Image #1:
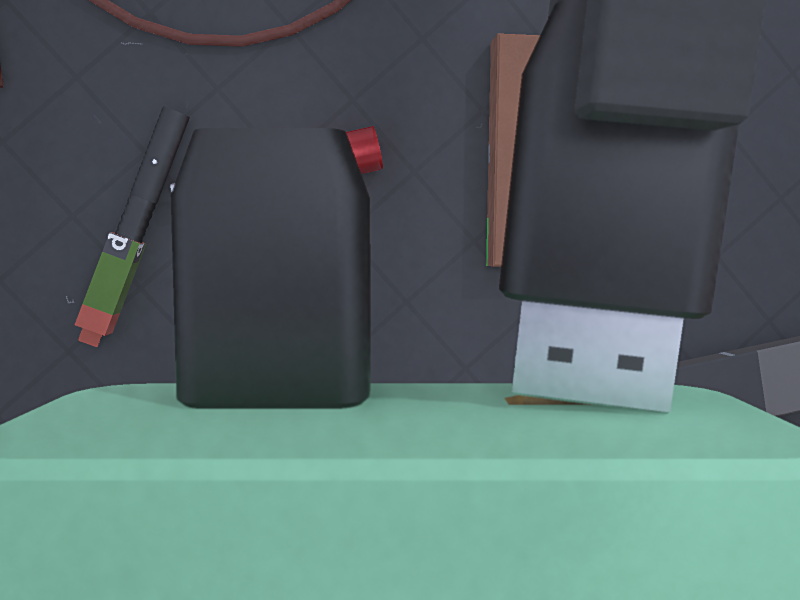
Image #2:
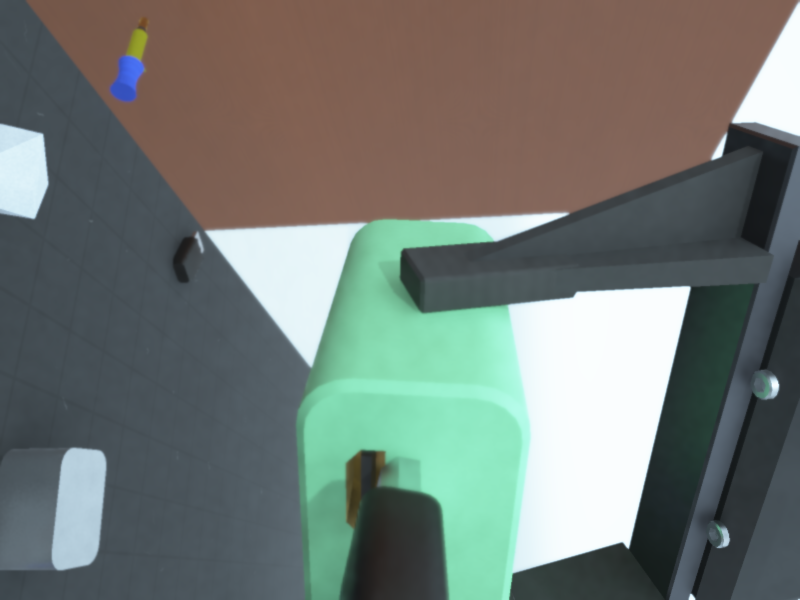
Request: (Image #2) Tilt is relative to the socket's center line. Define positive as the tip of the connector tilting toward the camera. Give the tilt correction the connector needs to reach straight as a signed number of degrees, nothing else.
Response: 5
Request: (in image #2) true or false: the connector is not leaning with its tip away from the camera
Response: false
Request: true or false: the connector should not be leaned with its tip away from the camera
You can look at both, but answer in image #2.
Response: true
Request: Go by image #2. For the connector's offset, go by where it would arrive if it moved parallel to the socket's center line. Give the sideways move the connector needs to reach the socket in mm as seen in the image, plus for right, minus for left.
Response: -3.4 mm
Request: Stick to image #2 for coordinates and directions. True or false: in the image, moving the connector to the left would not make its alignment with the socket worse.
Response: True
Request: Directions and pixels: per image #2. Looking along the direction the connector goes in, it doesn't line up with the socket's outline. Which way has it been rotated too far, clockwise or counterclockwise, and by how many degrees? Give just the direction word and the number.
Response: clockwise 10
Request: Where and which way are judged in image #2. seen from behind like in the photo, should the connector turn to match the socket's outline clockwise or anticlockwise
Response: anticlockwise
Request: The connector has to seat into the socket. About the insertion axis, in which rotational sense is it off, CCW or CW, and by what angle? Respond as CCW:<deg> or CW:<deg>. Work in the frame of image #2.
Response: CW:10
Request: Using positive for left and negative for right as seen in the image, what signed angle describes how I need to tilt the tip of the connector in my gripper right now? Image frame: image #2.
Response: -2°
